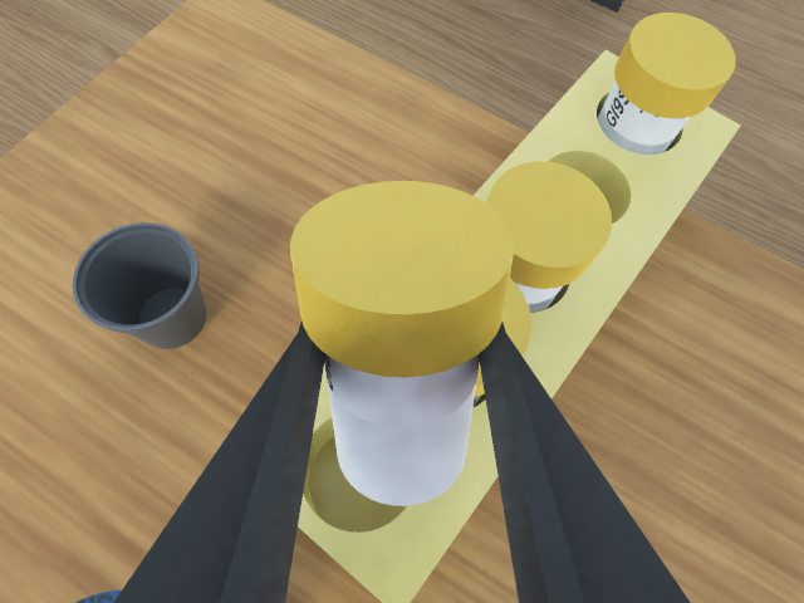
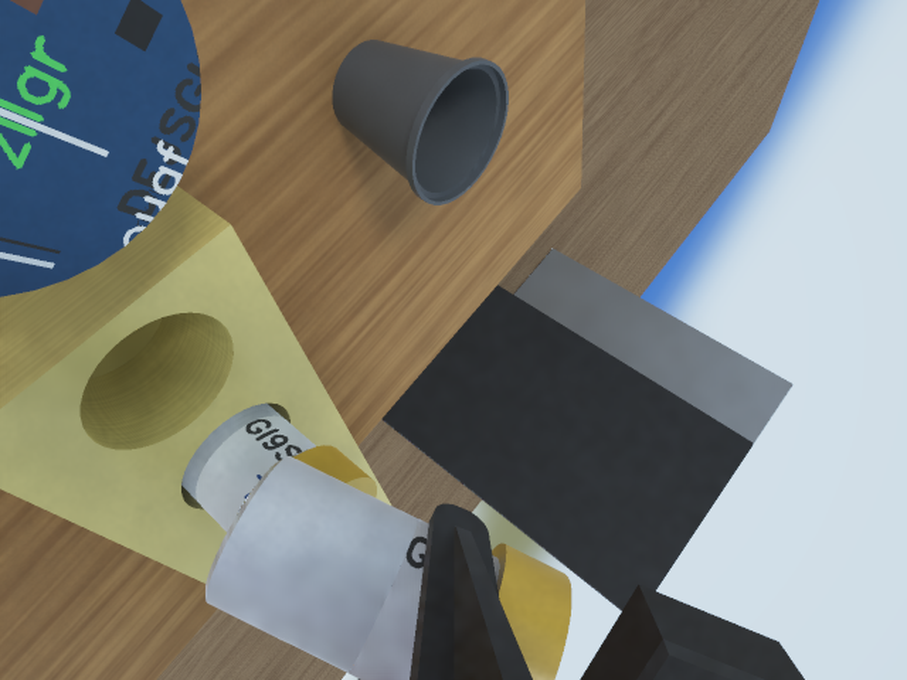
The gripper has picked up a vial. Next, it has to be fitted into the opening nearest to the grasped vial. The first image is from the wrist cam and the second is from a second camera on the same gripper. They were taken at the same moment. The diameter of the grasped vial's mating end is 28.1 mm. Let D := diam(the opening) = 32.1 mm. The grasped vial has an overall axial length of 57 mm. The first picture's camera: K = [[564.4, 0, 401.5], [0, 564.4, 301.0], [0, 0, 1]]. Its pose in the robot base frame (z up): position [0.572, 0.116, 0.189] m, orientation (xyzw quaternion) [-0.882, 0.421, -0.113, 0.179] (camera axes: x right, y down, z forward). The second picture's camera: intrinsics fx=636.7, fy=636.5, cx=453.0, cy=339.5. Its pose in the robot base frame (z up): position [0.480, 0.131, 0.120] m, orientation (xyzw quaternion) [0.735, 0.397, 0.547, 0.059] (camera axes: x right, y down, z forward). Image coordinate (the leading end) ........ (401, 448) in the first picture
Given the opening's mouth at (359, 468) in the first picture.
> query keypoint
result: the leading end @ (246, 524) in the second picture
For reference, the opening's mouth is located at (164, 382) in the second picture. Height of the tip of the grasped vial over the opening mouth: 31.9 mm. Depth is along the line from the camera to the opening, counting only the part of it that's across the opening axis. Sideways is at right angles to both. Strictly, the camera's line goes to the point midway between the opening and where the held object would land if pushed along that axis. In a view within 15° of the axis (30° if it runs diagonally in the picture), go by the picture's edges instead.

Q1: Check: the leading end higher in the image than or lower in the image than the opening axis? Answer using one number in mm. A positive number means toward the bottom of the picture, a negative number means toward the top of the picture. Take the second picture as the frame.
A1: 7.6
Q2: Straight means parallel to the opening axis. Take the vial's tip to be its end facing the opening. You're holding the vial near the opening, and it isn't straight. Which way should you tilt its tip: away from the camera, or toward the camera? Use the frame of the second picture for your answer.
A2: away
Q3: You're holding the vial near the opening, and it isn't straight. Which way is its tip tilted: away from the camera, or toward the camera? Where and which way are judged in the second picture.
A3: toward
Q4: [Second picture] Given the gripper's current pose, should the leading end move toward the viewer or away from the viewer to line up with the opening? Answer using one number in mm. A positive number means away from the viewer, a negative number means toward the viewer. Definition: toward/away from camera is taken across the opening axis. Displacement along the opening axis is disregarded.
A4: -6.3
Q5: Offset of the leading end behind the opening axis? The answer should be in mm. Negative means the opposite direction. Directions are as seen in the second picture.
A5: 6.3
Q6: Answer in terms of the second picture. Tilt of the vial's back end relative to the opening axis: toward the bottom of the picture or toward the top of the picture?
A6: Up
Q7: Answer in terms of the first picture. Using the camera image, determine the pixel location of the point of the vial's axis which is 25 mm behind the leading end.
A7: (401, 373)
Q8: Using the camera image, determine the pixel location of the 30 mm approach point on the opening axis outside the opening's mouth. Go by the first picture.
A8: (356, 449)
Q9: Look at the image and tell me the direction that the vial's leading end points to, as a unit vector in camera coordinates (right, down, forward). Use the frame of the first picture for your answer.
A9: [0.00, 0.74, 0.67]
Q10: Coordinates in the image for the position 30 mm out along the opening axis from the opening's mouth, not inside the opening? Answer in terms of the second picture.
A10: (261, 474)
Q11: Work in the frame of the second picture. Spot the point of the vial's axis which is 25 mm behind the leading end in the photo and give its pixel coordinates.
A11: (370, 585)
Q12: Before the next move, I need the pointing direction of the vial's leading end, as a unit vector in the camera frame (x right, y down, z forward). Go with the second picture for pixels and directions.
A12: [-0.90, -0.43, 0.02]
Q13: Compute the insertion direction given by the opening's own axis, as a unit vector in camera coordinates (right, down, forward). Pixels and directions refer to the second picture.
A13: [-0.76, -0.52, 0.40]
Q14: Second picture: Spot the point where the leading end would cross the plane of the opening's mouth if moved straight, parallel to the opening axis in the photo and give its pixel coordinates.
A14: (147, 424)
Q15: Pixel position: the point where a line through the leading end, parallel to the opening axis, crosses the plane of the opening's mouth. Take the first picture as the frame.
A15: (396, 468)
